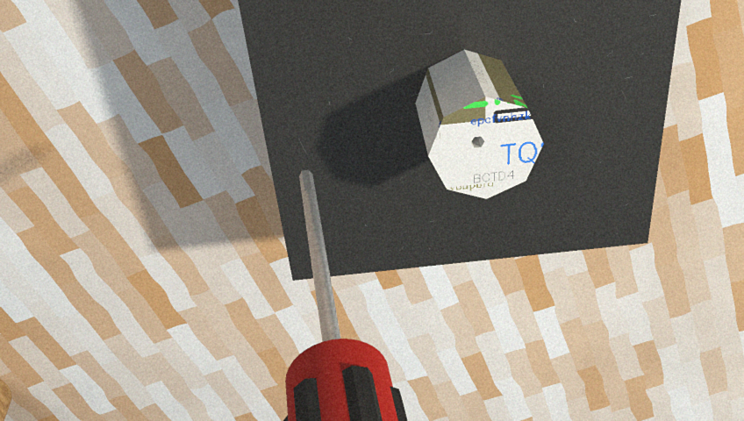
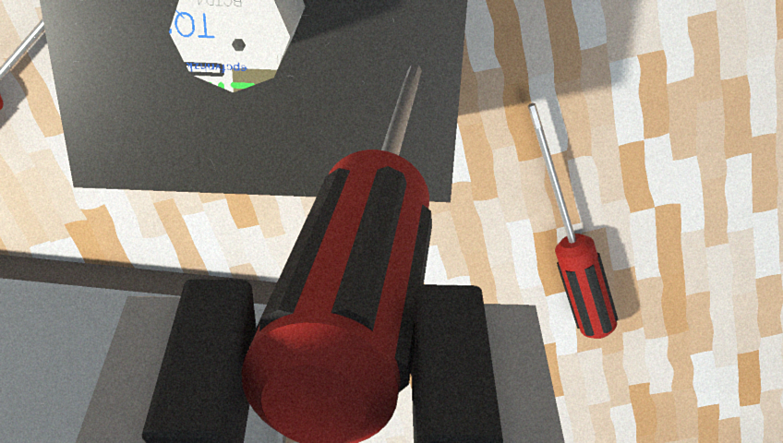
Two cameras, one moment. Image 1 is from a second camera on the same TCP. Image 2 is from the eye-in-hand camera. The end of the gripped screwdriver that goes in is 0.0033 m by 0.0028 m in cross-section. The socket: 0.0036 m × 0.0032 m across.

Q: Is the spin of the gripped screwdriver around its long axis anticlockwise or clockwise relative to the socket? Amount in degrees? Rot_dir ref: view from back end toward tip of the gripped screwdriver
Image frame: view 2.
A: 0 deg
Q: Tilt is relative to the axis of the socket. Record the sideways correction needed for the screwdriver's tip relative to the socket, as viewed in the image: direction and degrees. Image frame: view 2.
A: Left, 6°
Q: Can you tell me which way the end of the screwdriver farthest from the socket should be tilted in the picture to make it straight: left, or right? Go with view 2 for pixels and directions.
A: Right
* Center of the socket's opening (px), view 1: (477, 142)
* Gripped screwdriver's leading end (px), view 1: (305, 174)
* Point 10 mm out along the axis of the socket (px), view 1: (484, 160)
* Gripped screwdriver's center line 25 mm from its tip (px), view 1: (314, 231)
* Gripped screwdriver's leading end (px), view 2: (415, 69)
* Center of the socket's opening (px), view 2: (238, 44)
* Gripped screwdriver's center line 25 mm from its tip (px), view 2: (404, 105)
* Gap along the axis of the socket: 0.0100 m
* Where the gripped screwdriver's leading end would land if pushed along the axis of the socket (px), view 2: (414, 57)
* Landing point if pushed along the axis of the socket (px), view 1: (306, 155)
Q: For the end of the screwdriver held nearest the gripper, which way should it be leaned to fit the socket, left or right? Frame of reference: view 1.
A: left
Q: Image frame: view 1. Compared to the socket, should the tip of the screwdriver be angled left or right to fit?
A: Right.
